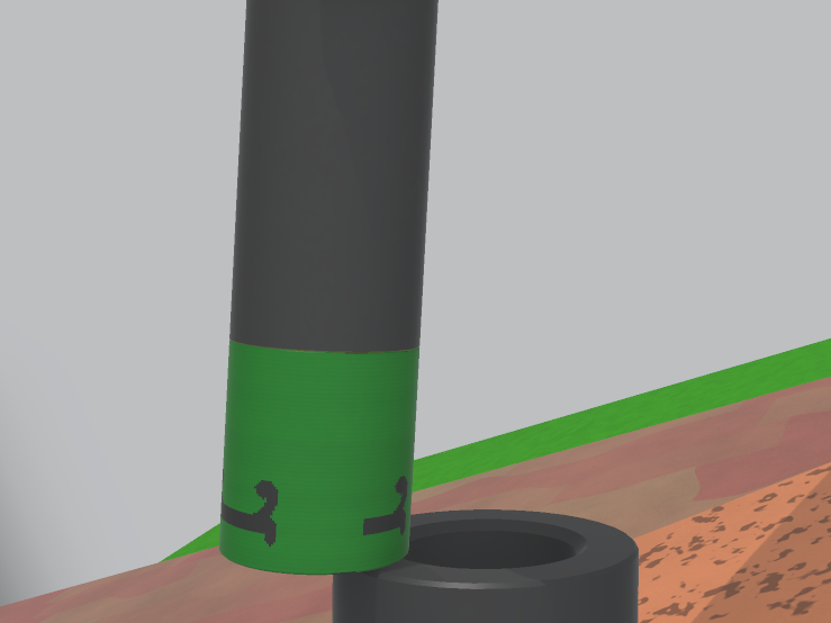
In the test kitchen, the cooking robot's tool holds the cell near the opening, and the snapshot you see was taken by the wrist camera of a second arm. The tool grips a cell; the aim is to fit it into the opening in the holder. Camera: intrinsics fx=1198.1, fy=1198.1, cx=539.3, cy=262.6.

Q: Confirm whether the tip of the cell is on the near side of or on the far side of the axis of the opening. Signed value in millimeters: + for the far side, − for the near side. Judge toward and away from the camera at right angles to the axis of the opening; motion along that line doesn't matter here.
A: -4.4
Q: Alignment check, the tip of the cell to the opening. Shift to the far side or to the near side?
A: Far side
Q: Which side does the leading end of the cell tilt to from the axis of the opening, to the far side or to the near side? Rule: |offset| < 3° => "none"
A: none
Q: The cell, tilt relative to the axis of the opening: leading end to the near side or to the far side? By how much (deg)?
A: 0.8° to the far side
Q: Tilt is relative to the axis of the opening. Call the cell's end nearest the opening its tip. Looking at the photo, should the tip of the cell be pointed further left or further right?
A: It should be pointed further right.
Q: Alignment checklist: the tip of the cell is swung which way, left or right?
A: left
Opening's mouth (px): (486, 541)
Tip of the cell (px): (315, 550)
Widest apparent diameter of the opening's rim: 181 px
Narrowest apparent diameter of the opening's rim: 45 px
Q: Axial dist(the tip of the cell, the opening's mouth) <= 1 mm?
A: Yes
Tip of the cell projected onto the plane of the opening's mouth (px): (315, 556)
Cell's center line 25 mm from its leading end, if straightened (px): (316, 296)
